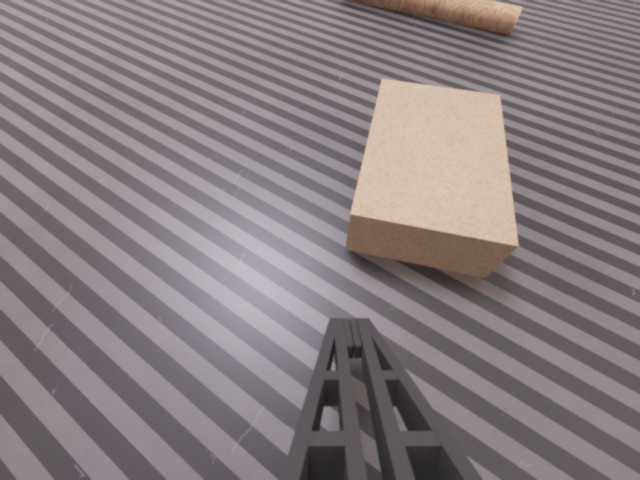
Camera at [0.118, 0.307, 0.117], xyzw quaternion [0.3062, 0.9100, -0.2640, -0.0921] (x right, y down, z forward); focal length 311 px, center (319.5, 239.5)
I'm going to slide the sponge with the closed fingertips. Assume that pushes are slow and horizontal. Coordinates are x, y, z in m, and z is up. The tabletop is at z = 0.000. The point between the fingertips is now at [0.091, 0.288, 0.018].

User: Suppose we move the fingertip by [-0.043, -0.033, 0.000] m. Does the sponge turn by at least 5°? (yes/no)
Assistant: yes

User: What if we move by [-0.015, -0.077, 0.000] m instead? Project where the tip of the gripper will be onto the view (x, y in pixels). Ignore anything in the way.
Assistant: [263, 166]
